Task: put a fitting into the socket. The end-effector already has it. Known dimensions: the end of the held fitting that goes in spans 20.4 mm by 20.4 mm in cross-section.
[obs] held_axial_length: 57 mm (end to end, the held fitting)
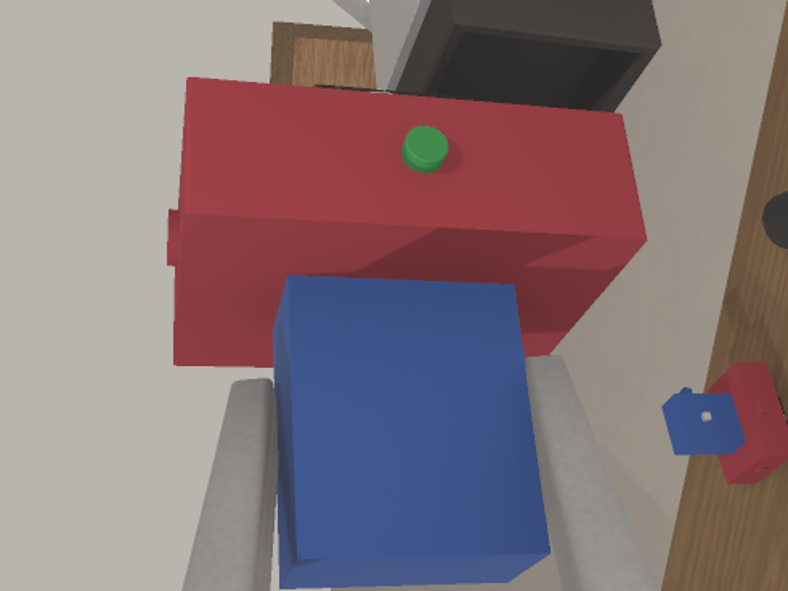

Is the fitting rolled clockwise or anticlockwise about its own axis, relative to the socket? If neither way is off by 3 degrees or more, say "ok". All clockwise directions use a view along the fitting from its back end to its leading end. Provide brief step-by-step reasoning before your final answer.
Across its leading end, its midline runs from (303, 131) to (448, 142)
Matched to the socket, that would run from (304, 130) to (447, 143)
So it's rolled about 2° anticlockwise
=> ok
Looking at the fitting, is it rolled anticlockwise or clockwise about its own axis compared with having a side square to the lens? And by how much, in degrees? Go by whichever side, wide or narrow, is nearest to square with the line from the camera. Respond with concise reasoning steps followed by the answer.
Across its leading end, its midline runs from (303, 131) to (448, 142)
Square to the camera, that would run from (303, 142) to (450, 131)
So it's rolled about 14° clockwise
=> Clockwise, 14 degrees
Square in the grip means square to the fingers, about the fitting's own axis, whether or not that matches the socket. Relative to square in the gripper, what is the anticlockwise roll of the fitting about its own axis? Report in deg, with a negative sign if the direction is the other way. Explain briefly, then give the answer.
Across its leading end, its midline runs from (303, 131) to (448, 142)
Square in the fingers, that would run from (303, 142) to (450, 131)
So it's rolled about 15° clockwise
=> -15
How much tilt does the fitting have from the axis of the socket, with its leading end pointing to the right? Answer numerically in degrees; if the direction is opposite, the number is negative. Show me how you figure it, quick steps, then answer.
Leading end at (377, 137)
50 mm back along its center line: (406, 508)
If it were straight, that would be at (406, 508)
The difference has a component of 0.0 px to the left
At about 8.97 px/mm, that's 0.0 / 8.97 = 0.0 mm
Its back end leans asin(0.0 / 50) = 0° that way
=> 0
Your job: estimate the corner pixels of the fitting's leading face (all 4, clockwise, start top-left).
(315, 83), (468, 97), (429, 182), (293, 173)
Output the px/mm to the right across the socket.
7.6
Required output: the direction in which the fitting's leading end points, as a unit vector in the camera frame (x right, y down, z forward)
[-0.08, -0.91, 0.42]
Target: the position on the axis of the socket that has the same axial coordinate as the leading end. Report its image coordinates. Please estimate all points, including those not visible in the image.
(523, 124)
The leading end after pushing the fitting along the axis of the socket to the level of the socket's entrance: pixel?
(375, 117)
